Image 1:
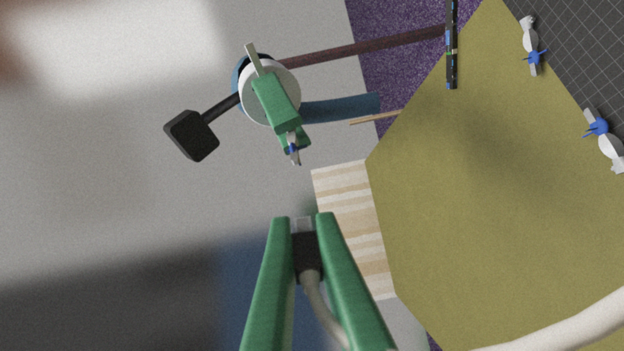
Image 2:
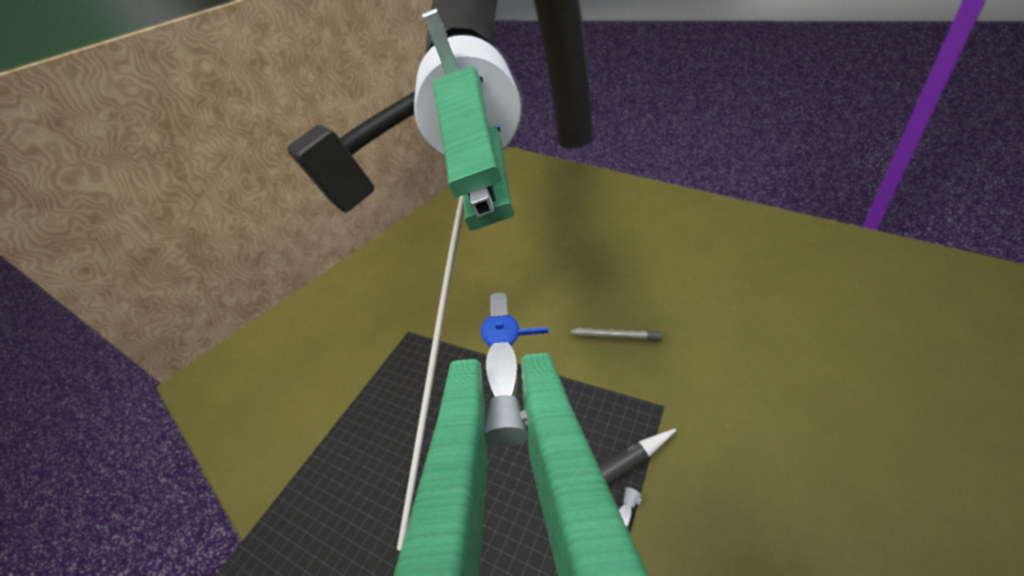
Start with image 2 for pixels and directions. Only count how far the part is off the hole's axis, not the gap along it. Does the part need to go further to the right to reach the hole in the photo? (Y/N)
N
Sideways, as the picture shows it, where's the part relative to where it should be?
Too far right
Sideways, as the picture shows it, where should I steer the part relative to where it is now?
Further left
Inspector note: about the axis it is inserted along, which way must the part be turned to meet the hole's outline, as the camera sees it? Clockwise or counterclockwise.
counterclockwise
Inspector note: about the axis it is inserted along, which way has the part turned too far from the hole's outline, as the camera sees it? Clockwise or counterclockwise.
clockwise
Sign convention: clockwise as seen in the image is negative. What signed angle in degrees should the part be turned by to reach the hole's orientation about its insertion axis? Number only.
14
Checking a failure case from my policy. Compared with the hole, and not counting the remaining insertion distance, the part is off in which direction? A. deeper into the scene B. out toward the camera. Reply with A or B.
A
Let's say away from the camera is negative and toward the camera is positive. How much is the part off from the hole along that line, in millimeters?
-0.7 mm
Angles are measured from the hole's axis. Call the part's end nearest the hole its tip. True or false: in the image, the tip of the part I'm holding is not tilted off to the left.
True
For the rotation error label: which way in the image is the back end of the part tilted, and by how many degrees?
Left, 4°
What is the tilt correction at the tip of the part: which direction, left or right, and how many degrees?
Left, 4°
